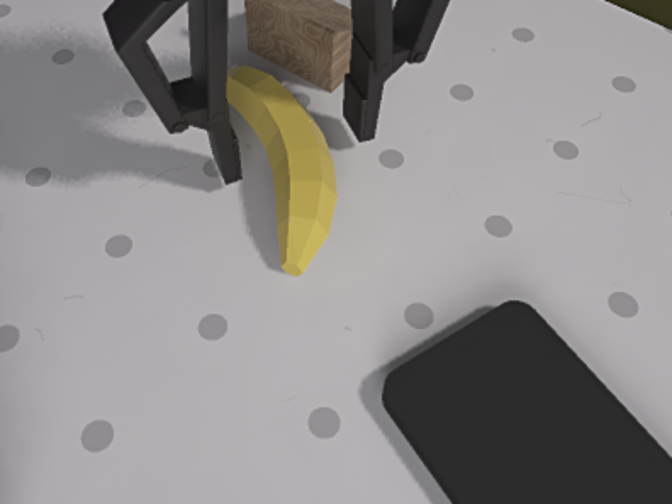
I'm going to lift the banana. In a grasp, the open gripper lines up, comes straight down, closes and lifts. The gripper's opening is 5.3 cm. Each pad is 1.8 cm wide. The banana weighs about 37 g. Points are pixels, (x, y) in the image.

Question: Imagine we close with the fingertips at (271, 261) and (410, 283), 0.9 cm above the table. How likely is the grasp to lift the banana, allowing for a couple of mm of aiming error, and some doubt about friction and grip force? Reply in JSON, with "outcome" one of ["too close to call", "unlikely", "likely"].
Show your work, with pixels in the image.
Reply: Way in: clear.
The fingers overlap it by 0.4 cm from their tips.
They only catch its edge, so the first finger pushes it aside.
Answer: {"outcome": "unlikely"}
